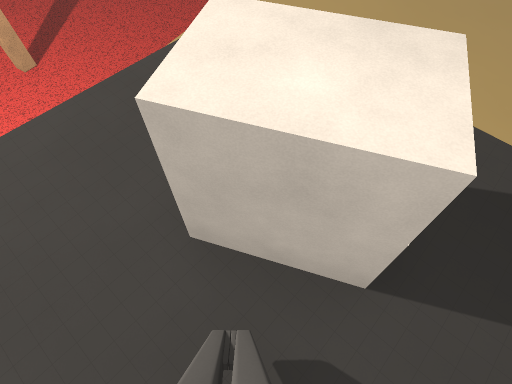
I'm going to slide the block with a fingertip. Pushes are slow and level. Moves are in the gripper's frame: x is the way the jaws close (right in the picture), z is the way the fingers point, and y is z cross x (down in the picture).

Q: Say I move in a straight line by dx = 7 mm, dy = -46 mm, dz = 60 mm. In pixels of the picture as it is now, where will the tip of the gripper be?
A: (248, 187)

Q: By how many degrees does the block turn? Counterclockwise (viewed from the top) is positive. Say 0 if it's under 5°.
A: -27
